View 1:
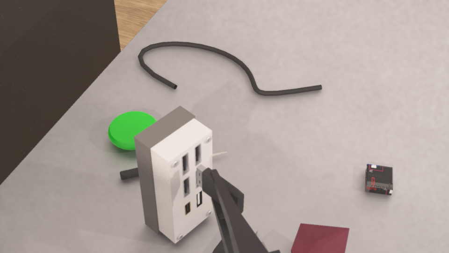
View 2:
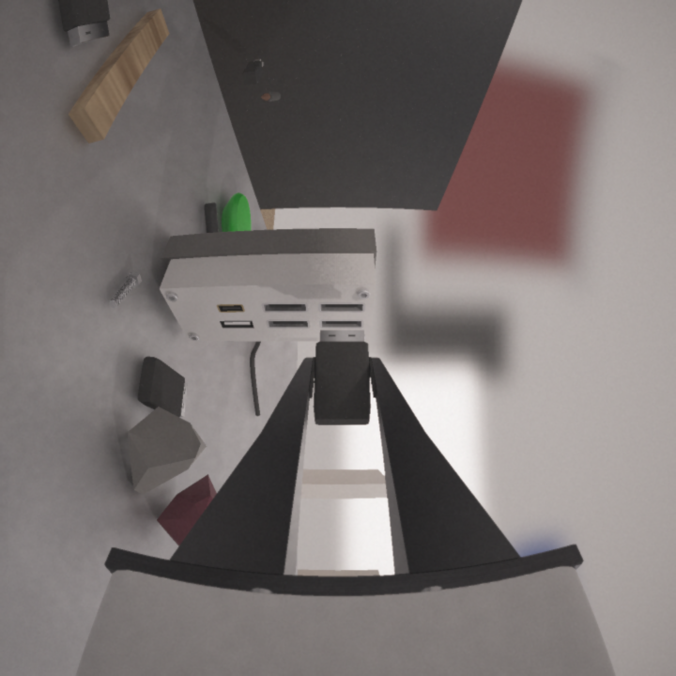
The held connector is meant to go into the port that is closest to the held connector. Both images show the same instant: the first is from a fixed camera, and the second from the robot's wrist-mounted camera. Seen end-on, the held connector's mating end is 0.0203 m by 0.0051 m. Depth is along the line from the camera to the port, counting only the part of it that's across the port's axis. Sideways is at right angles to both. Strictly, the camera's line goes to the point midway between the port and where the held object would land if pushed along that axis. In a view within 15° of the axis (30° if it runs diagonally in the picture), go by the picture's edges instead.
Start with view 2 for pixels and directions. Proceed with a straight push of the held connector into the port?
Yes. It's lined up and straight, so guide it straight in.
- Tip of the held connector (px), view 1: (198, 174)
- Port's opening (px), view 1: (185, 164)
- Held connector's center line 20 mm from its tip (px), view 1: (217, 188)
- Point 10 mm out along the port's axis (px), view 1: (194, 170)
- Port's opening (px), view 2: (341, 307)
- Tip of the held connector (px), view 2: (342, 332)
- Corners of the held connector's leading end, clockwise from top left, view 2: (319, 329), (364, 329), (363, 335), (320, 335)
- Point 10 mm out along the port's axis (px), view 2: (341, 324)
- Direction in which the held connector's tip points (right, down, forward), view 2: [0.00, -0.83, 0.55]
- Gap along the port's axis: 15.0 mm
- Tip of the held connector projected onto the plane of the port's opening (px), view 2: (341, 307)
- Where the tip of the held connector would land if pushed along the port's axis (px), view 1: (185, 164)
